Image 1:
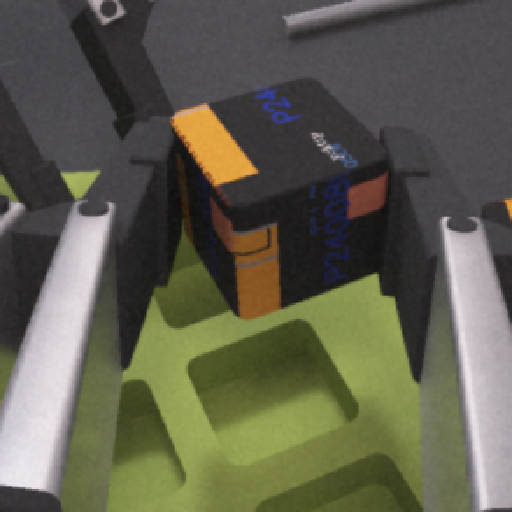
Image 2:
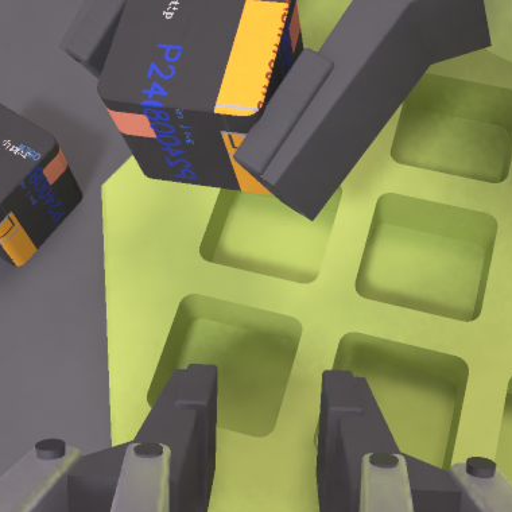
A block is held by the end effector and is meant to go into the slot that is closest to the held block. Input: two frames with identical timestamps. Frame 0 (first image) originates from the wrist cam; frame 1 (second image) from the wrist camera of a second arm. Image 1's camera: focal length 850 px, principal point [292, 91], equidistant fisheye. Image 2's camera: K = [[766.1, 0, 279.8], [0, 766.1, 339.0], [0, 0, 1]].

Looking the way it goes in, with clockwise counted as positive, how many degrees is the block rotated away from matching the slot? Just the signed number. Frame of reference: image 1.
-2.4

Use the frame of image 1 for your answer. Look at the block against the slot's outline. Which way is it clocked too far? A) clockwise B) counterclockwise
B

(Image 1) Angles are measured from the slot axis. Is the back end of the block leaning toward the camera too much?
No

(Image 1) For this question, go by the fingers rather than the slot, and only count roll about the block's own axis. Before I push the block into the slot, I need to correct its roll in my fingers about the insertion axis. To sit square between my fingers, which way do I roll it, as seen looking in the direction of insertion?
Clockwise

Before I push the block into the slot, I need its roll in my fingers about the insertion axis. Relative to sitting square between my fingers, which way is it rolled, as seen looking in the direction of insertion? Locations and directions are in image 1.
Counterclockwise

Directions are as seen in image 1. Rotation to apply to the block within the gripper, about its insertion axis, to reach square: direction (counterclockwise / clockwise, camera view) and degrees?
clockwise, 27.2°

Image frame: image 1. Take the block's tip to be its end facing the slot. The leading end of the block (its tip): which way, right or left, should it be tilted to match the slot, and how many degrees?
Right, 2.9°

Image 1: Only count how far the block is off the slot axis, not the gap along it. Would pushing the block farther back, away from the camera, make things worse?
Yes

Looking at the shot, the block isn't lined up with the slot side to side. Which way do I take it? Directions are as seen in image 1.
Left

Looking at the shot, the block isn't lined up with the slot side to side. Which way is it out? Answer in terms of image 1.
Right

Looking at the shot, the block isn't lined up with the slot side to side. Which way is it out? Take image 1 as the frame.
Right
